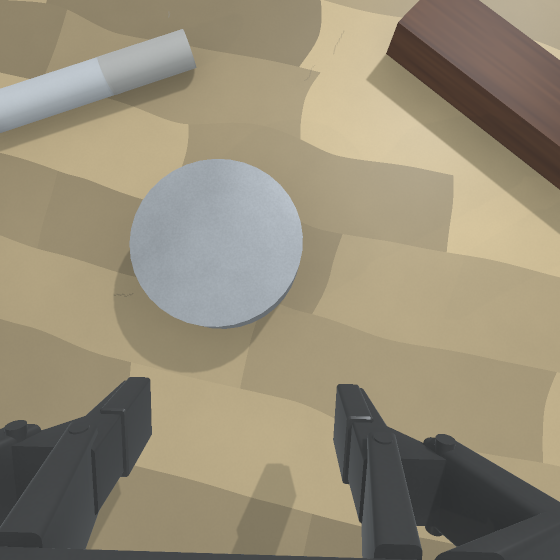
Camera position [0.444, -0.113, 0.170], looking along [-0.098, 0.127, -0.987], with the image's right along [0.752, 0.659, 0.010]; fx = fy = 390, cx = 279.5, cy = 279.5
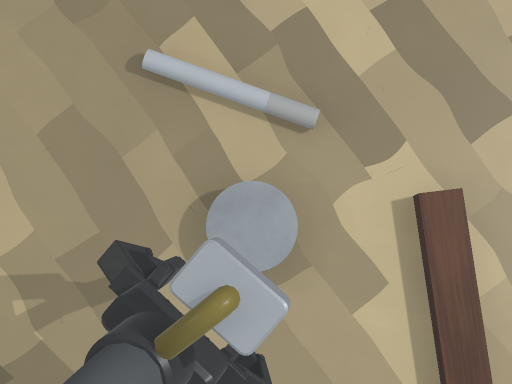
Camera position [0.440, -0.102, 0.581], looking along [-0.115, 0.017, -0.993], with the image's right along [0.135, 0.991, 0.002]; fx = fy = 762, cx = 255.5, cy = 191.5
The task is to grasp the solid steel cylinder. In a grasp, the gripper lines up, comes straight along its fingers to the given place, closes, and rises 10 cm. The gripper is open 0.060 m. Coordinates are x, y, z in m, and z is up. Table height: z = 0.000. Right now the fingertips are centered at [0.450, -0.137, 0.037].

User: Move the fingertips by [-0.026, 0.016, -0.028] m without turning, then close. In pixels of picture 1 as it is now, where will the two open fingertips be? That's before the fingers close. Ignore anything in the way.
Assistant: [154, 321] and [300, 326]

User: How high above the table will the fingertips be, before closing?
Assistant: 0.009 m

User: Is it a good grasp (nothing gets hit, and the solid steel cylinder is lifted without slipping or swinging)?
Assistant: No
